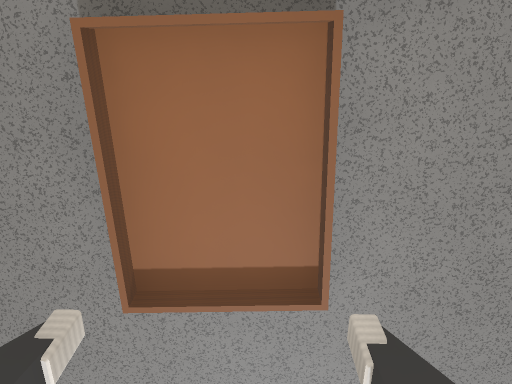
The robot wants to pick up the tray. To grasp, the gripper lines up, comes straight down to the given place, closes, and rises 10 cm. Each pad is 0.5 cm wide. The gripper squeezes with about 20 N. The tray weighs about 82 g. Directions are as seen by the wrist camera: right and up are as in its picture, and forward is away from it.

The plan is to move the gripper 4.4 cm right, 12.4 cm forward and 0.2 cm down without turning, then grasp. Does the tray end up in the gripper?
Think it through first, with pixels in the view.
Open fingertips: [257, 252] and [372, 254]
Their height above the table: 0.9 cm
Way in: clear.
The fingers overlap it by 1.0 cm from their tips.
Width at the pads: 0.3 cm
Once gripped, the pads press on it head-on.
Weight: about 82 g
Center of mass: [219, 175], 7.4 cm horizontally from the middle of where it's gripped
The pads can hold that.
Answer: Yes

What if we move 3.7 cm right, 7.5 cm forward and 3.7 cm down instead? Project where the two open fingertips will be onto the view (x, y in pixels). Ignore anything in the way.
[241, 347] and [390, 349]

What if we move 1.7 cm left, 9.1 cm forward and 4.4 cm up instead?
[133, 169] and [268, 171]

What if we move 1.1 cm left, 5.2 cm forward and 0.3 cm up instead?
[114, 269] and [285, 272]

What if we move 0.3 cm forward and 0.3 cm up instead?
[90, 308] and [345, 312]

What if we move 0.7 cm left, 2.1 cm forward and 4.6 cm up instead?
[92, 148] and [308, 151]
